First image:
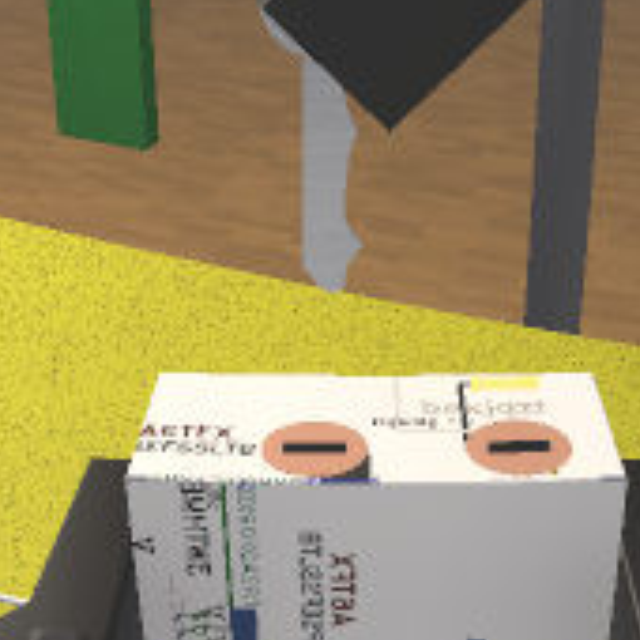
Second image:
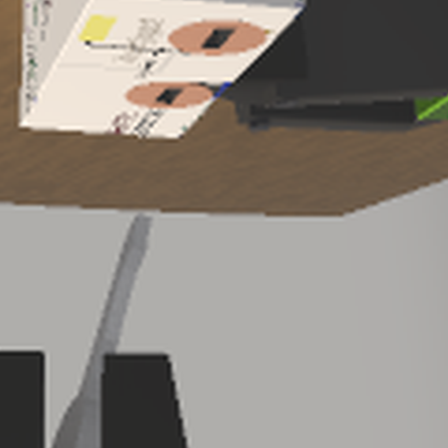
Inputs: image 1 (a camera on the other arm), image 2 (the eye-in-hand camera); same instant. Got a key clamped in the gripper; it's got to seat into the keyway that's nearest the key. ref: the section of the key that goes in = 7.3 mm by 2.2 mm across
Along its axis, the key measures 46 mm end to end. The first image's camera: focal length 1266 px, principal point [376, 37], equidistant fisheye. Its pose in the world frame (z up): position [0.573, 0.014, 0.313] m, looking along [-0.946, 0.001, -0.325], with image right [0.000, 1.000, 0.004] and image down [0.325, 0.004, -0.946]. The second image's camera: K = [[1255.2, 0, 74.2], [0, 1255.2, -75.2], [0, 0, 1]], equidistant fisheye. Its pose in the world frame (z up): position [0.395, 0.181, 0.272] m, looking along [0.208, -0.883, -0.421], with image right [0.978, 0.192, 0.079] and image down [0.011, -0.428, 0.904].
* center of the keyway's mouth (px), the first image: [314, 448]
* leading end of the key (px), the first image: [333, 290]
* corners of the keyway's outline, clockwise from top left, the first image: [283, 442], [346, 442], [346, 454], [281, 454]
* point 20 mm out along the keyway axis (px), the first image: [311, 303]
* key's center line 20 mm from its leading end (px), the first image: [333, 124]
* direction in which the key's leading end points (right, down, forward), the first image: [0.00, 1.00, -0.04]
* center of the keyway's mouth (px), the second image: [168, 95]
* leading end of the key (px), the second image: [143, 217]
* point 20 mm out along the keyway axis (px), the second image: [169, 224]
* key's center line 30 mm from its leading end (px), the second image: [84, 415]
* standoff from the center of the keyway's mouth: 19.7 mm
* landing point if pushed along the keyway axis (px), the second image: [143, 88]
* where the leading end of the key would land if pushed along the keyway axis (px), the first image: [335, 429]
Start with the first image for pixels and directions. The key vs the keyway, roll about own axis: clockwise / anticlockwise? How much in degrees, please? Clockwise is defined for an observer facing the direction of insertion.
0°
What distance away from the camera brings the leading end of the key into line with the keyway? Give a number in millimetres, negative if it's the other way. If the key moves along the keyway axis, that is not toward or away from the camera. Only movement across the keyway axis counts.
-4.4
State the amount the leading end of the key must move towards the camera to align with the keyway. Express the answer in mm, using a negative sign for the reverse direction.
4.4
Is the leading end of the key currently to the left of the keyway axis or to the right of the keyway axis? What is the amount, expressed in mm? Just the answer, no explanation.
right, 2.7 mm
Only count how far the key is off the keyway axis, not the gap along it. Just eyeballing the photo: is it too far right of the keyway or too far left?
It's too far right.
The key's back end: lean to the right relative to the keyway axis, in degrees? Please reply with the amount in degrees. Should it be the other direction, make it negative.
1
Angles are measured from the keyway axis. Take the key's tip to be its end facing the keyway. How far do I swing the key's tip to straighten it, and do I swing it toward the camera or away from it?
16°, away from the camera
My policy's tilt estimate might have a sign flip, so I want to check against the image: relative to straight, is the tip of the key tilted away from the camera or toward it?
The tip is tilted toward the camera.
